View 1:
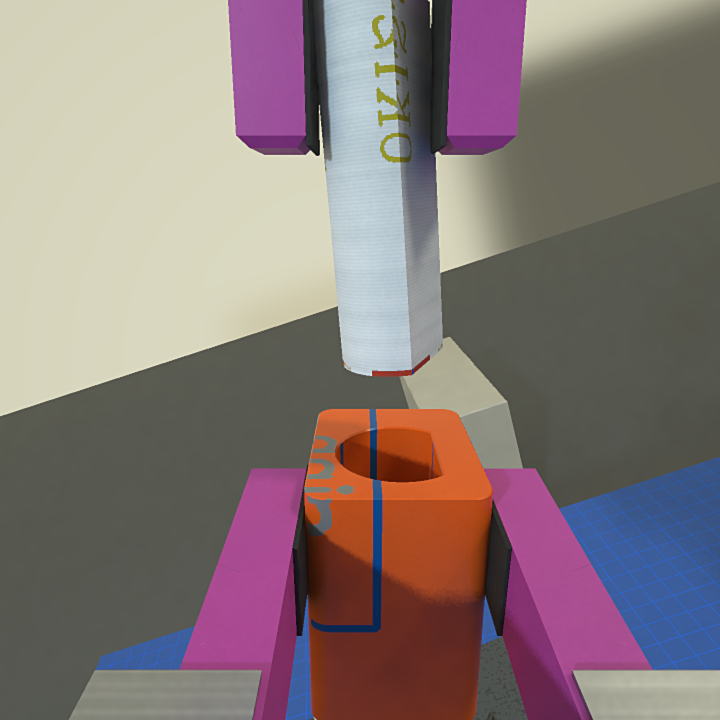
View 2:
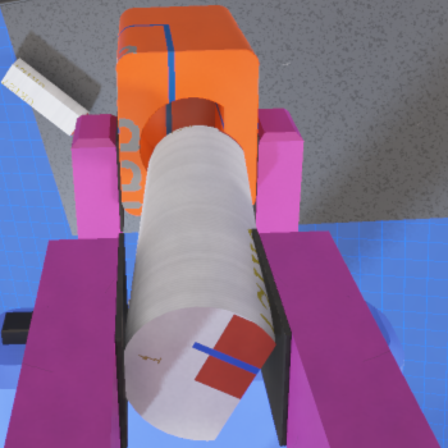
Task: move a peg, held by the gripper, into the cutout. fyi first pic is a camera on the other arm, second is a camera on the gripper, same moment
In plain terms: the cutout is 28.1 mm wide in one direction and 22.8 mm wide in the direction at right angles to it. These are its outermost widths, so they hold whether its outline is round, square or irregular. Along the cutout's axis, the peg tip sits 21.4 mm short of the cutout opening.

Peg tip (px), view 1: [398, 359]
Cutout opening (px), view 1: [397, 451]
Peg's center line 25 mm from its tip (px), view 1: [391, 244]
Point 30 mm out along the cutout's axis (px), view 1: [400, 322]
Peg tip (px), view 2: [198, 172]
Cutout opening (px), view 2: [192, 146]
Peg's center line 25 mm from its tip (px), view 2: [199, 223]
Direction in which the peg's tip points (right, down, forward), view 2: [0.07, -0.34, 0.94]
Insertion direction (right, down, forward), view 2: [-0.01, -0.33, 0.94]
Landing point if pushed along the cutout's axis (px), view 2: [191, 138]
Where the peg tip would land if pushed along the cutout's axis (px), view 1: [396, 447]

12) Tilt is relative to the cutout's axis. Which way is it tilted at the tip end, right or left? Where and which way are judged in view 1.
right

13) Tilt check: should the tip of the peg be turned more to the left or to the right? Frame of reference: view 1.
left

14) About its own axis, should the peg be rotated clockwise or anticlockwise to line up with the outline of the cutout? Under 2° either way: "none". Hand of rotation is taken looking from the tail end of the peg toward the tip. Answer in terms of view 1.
Anticlockwise

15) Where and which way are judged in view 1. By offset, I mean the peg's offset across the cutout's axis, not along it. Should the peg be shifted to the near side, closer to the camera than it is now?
Yes

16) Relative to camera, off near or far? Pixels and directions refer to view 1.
Far

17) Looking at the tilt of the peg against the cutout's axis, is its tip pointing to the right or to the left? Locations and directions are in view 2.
Right

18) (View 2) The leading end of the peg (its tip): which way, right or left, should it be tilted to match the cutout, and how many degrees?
Left, 5°
